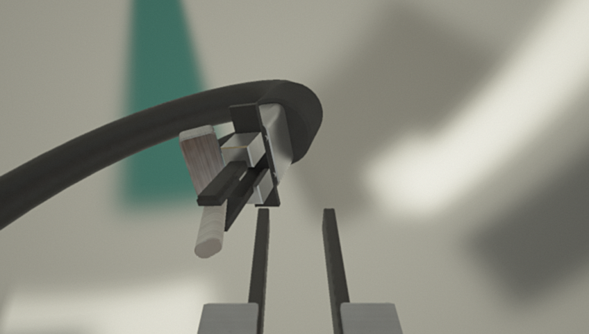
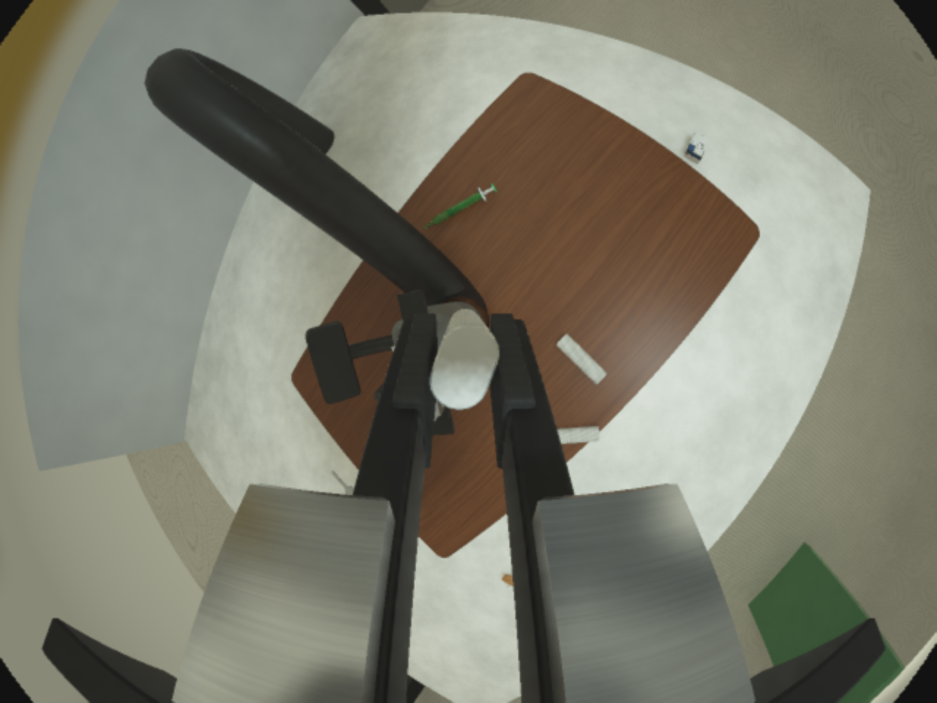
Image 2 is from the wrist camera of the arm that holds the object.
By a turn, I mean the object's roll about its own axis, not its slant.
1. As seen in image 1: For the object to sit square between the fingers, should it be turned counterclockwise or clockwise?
Clockwise
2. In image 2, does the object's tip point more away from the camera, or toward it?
Away
